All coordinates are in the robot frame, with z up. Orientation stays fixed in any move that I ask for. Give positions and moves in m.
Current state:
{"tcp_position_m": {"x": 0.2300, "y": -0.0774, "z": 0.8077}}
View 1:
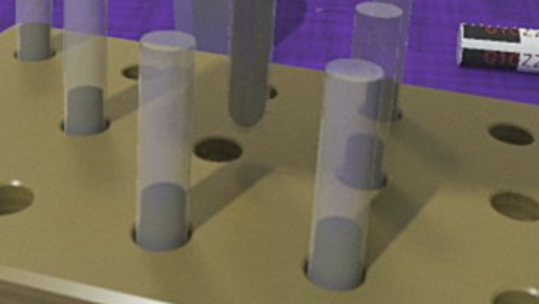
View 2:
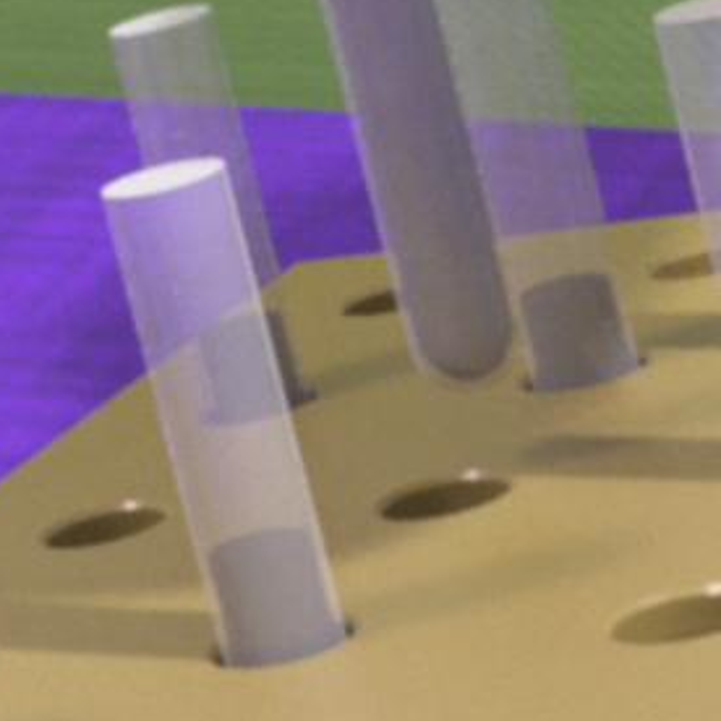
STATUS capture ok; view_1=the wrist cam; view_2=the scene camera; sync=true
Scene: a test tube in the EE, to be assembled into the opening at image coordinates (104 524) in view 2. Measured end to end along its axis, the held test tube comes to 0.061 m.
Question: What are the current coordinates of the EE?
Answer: {"x": 0.2300, "y": -0.0774, "z": 0.8077}
